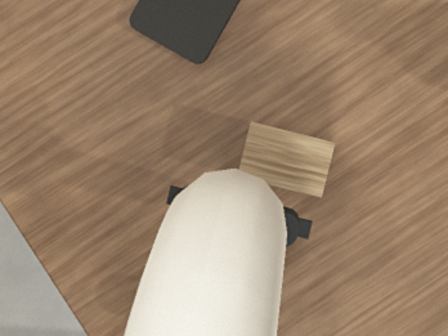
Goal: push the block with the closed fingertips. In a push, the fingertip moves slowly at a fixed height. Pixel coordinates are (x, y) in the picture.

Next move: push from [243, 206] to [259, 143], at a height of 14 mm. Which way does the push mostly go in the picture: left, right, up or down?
up

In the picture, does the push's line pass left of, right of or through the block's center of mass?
Left of it

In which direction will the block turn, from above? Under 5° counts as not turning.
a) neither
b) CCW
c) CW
c
